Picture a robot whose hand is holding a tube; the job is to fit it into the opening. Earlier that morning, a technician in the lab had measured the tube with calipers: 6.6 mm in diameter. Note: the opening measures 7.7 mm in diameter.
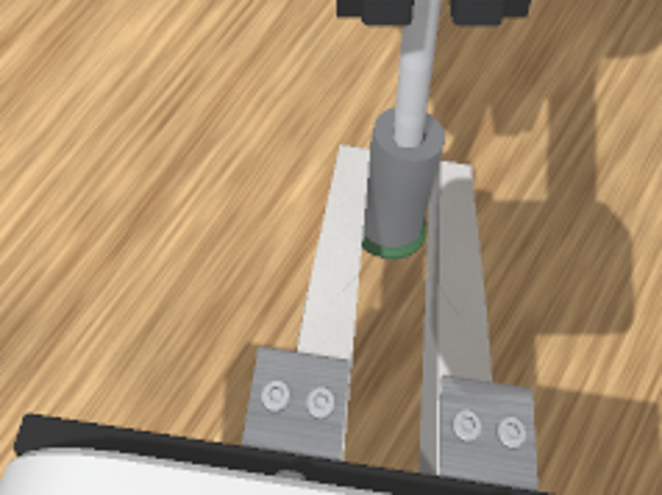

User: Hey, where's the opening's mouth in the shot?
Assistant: (409, 132)

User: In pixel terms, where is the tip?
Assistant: (408, 135)

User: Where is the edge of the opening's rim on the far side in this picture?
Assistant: (412, 120)

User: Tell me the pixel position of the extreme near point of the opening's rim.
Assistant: (406, 145)

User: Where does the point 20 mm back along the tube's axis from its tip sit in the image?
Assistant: (414, 79)

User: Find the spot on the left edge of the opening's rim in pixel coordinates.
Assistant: (392, 128)

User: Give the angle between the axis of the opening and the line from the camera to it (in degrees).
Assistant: 44

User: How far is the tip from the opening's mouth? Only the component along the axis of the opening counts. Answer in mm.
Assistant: 1 mm

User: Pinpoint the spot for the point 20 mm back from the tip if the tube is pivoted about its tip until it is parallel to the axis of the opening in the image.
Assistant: (423, 68)

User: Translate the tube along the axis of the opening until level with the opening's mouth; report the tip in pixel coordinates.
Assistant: (407, 137)

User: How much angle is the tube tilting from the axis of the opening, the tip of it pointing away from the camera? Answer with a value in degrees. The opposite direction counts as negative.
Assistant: +10

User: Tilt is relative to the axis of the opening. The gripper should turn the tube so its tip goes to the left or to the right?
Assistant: So the tip goes to the left.

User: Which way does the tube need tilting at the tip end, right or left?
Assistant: Left

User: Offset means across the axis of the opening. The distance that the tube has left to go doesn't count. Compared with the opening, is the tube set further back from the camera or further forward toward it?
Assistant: Further forward
